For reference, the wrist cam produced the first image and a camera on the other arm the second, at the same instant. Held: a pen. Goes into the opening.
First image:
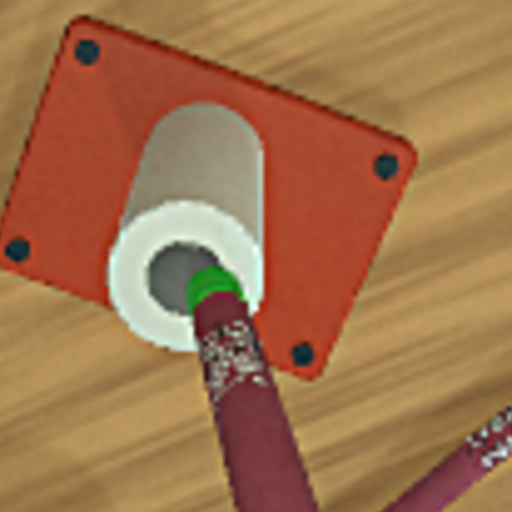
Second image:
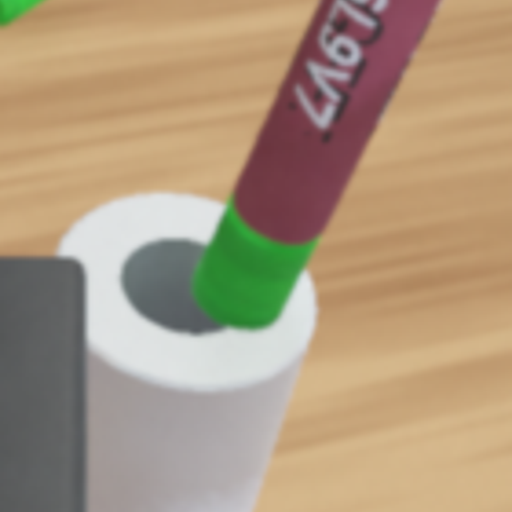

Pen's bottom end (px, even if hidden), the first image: (213, 291)
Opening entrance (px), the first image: (185, 278)
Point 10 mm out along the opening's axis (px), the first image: (181, 302)
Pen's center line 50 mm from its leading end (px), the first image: (255, 435)
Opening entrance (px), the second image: (185, 285)
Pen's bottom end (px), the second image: (233, 302)
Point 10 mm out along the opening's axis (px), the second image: (207, 203)
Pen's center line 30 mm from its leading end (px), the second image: (358, 44)
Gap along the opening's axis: 0.5 mm
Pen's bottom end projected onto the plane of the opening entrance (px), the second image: (232, 306)
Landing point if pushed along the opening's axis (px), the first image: (213, 290)
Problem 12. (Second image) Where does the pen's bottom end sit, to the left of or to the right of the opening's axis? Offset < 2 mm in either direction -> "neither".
Right
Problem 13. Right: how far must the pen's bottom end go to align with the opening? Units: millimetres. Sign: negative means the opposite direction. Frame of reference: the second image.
-4.4
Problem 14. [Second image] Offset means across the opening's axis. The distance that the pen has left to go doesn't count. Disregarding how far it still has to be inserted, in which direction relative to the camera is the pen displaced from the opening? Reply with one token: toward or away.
toward
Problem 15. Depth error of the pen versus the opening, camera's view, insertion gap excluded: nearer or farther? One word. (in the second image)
nearer
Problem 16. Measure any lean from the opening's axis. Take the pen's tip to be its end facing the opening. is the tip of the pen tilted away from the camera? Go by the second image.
no
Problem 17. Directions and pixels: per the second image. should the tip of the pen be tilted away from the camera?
yes
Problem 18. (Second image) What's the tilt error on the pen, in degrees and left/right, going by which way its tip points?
7.0° left
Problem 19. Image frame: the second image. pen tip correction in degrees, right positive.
7.0
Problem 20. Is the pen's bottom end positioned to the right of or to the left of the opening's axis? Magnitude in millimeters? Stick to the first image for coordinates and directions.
Right, 4.3 mm
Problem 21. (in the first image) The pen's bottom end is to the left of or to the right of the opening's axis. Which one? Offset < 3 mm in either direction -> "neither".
Right
